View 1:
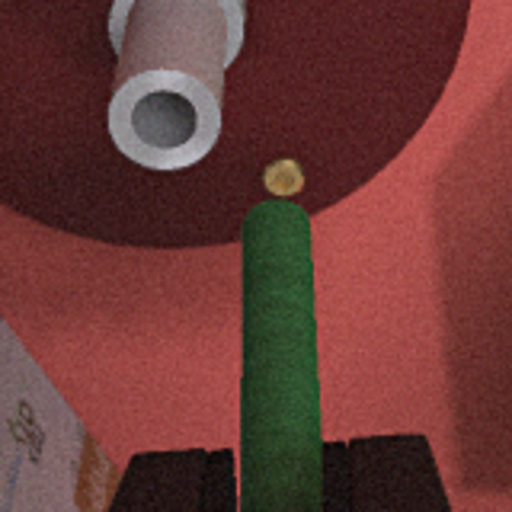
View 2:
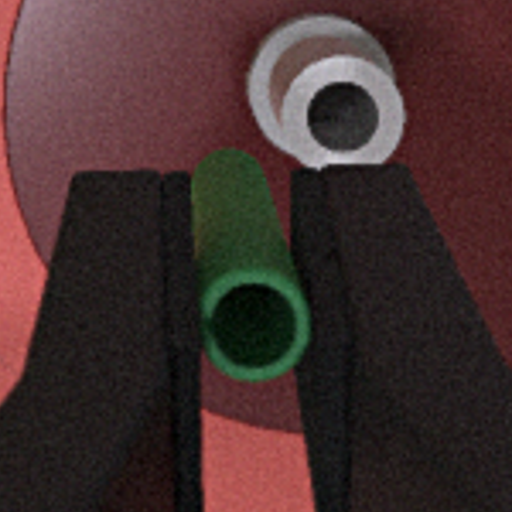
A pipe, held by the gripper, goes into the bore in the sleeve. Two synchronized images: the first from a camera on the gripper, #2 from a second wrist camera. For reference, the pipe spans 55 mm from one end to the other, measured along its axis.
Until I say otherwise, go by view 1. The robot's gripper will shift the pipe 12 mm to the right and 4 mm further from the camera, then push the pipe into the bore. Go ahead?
Not yet. That move goes the wrong way. Move the pipe 12 mm to the left and 4 mm further from the camera. Then push it straight in.
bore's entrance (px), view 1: (164, 119)
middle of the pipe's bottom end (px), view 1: (276, 228)
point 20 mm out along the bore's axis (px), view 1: (150, 224)
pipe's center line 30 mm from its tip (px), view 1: (281, 460)
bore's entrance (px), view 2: (342, 117)
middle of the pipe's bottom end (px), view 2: (228, 185)
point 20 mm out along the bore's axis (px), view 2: (365, 148)
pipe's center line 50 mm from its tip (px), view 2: (250, 307)
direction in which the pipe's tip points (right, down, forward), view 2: [0.04, -0.02, 1.00]
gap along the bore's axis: 25 mm
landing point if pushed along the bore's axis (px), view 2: (218, 140)
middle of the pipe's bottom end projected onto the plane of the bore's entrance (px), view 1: (277, 94)
